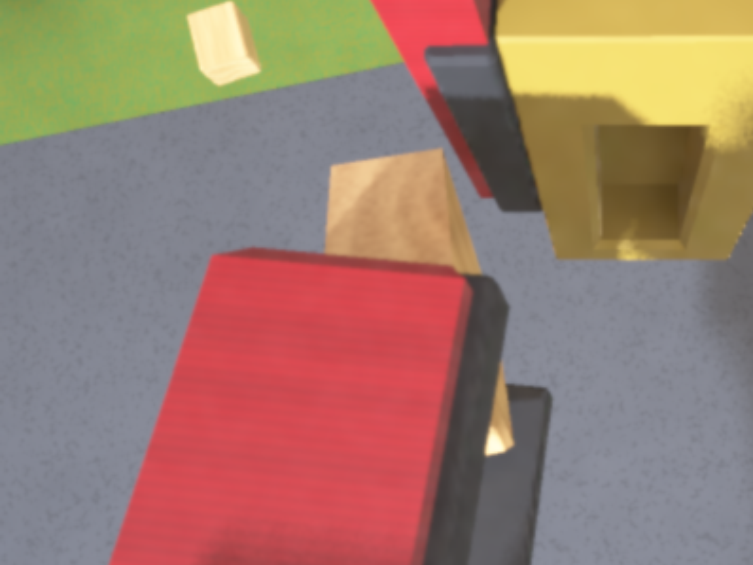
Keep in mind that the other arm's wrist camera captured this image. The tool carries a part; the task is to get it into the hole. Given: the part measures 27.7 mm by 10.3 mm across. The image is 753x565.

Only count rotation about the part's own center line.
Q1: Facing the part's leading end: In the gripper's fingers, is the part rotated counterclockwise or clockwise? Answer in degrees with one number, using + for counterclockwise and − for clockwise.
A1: +3
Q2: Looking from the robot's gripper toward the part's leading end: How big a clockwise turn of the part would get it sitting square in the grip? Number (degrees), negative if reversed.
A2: -3
